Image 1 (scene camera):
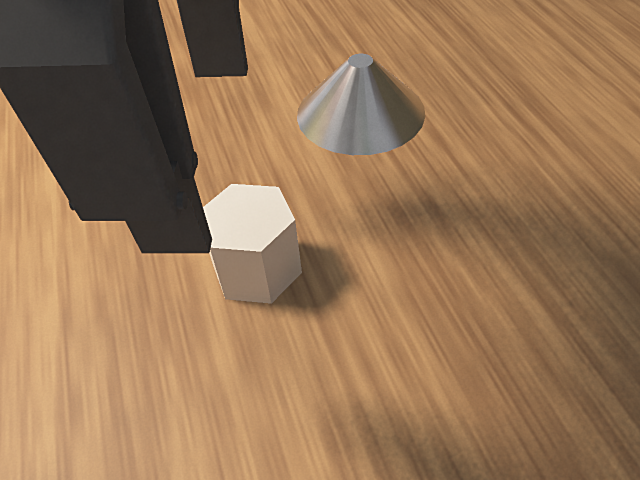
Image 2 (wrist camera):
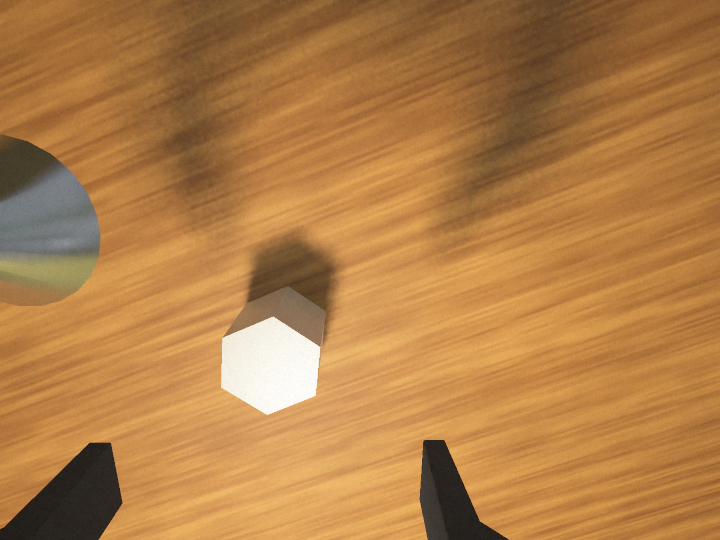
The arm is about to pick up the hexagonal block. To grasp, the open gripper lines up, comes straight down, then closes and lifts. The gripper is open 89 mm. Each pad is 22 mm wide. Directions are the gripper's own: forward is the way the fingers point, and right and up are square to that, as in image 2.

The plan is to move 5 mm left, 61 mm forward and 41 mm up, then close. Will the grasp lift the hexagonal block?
No
